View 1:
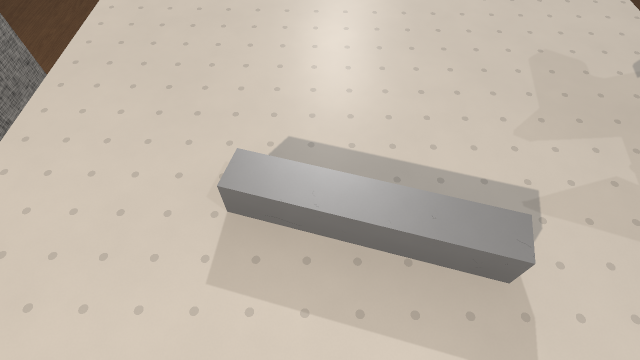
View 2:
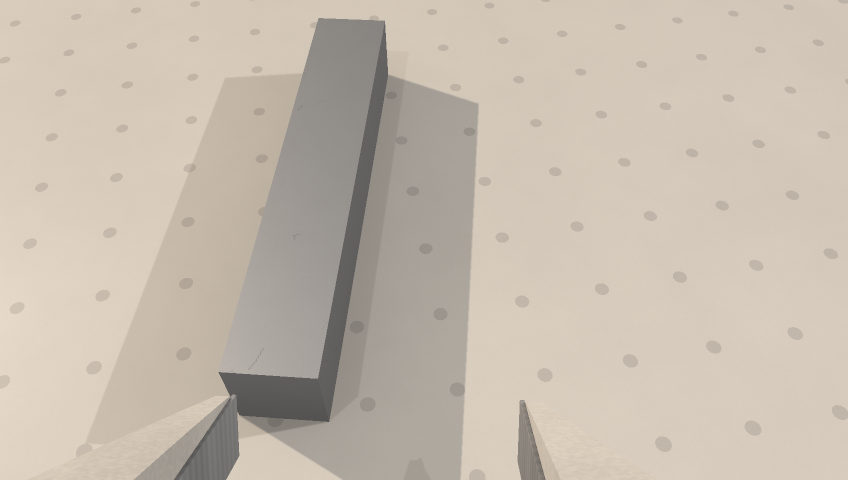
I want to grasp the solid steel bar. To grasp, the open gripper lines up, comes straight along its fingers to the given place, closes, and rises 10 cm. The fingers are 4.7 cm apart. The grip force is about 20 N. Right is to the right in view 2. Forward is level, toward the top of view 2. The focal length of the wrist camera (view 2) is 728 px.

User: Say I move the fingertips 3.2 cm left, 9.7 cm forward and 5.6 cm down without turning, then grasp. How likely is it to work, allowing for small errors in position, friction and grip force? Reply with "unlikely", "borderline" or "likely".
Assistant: borderline
